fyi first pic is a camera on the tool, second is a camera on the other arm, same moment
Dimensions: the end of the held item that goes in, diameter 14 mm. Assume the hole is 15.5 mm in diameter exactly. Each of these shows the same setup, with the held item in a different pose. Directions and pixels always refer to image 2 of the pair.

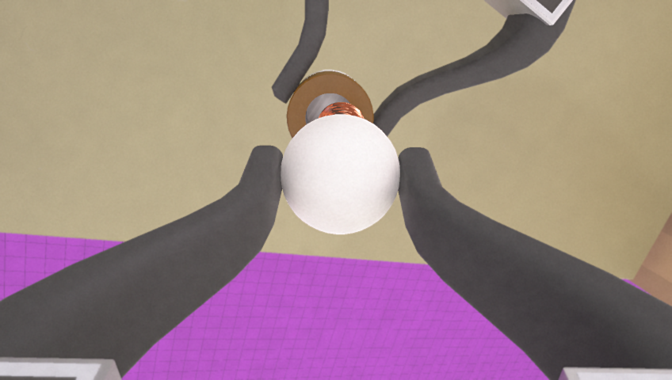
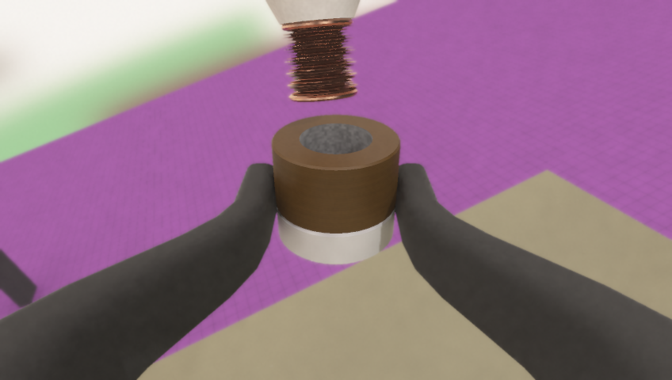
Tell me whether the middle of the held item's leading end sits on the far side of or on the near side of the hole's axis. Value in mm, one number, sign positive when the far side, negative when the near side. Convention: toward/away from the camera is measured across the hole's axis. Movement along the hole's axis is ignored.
-1.6
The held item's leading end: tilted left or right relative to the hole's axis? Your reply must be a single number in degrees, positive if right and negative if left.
4.7
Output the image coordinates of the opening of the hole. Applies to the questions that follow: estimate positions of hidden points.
(335, 137)
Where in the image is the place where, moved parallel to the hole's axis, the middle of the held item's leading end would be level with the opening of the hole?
(324, 141)

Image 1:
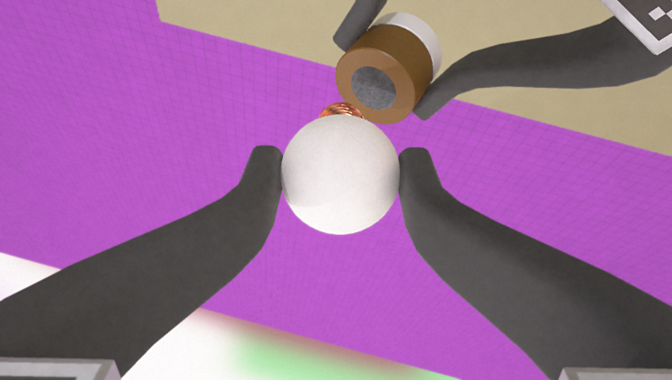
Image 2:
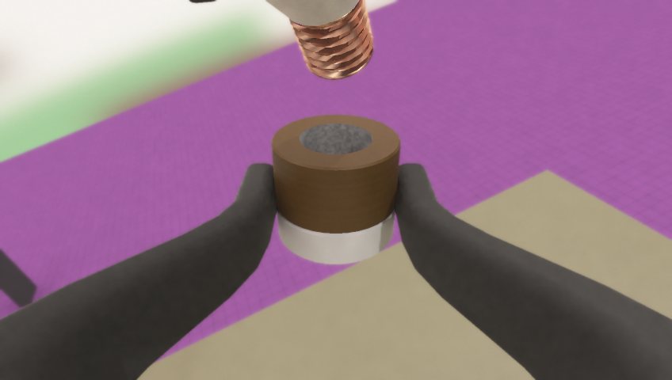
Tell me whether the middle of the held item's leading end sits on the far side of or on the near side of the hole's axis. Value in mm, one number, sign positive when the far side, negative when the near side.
2.9
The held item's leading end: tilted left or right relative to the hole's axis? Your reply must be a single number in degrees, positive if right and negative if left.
12.9
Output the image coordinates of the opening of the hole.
(335, 137)
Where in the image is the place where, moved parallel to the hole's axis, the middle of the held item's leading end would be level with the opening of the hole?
(339, 132)

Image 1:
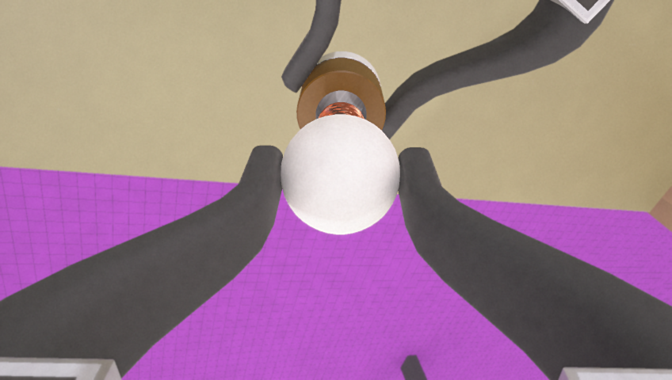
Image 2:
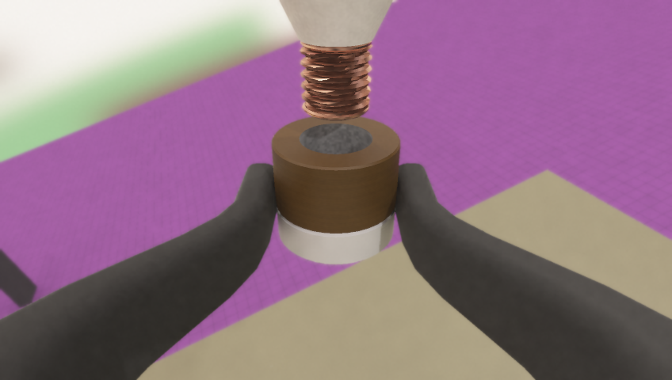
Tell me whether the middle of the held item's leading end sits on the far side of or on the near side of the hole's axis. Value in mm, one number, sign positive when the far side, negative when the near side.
0.0
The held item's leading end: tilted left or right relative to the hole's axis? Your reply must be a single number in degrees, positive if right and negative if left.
0.0
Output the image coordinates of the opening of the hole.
(335, 137)
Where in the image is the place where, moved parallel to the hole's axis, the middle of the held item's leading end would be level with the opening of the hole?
(335, 137)
